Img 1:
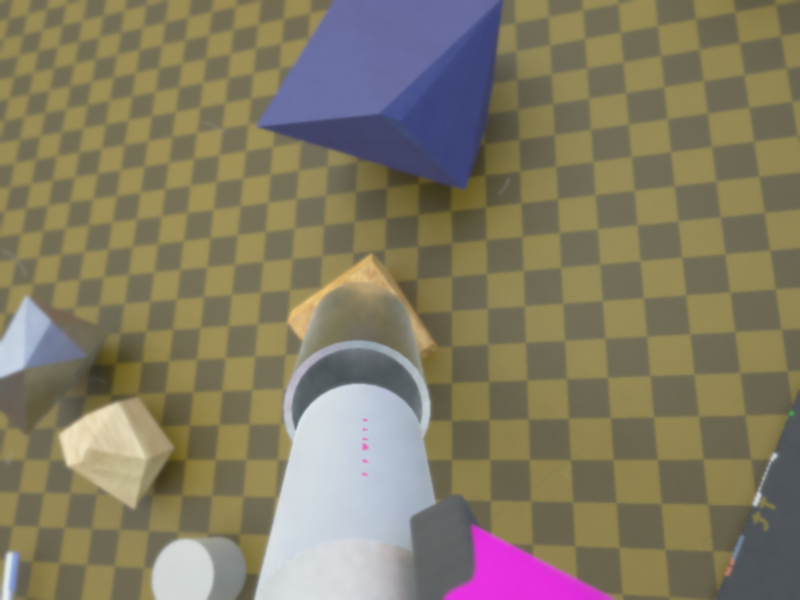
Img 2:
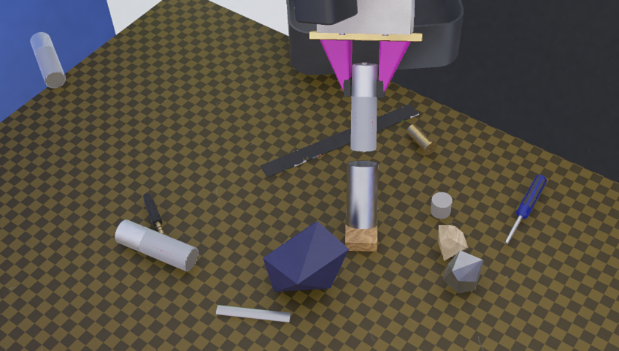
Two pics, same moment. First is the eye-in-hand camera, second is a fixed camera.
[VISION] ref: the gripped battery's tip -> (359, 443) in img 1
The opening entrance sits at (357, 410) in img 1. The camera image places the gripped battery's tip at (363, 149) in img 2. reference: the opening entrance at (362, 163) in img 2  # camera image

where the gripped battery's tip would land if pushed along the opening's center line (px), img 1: (360, 415)
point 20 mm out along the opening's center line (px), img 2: (363, 139)
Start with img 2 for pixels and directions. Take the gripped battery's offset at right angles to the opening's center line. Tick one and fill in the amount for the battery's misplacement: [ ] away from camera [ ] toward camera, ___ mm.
Away from camera, 1 mm
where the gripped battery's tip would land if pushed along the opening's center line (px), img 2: (363, 163)
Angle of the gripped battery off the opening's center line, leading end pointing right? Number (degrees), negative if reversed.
0
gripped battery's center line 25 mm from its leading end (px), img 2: (363, 119)
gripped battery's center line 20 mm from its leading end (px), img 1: (357, 506)
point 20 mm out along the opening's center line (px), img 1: (355, 460)
